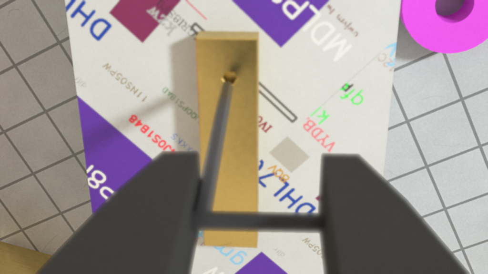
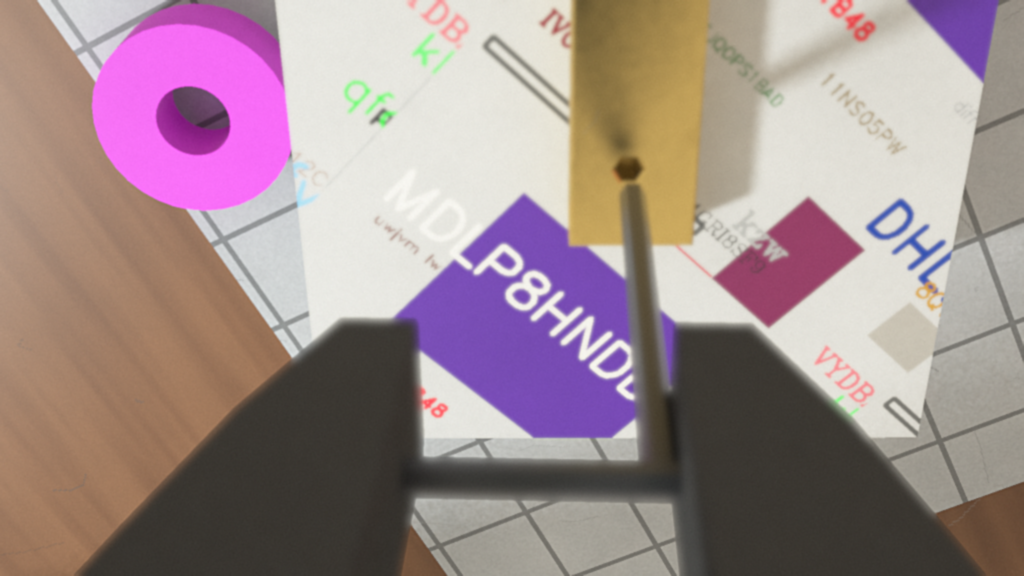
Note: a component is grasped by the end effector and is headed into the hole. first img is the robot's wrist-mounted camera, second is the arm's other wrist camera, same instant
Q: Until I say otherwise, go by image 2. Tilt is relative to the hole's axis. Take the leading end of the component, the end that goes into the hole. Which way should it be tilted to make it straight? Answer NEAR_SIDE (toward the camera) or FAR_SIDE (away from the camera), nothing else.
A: NEAR_SIDE
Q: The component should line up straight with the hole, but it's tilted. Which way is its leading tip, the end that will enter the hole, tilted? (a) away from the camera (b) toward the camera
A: a
